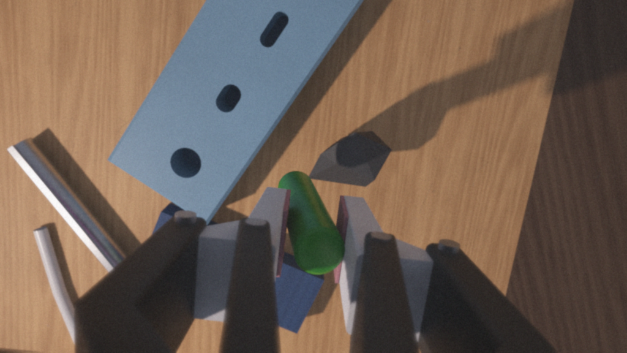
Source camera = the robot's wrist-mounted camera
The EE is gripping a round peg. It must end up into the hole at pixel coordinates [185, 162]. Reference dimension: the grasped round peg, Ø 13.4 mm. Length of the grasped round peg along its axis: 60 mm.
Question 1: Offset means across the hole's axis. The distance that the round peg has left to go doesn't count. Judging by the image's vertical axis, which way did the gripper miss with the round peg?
Down

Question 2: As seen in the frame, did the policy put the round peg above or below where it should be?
Below

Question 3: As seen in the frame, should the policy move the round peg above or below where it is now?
Above

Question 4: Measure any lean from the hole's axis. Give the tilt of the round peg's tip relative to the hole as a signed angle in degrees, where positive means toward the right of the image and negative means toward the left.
-8°

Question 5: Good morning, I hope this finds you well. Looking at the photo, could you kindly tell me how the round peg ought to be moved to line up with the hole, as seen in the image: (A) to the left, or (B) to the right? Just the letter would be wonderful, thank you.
A

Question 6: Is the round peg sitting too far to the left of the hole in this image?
No

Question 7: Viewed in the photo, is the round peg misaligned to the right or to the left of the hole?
Right
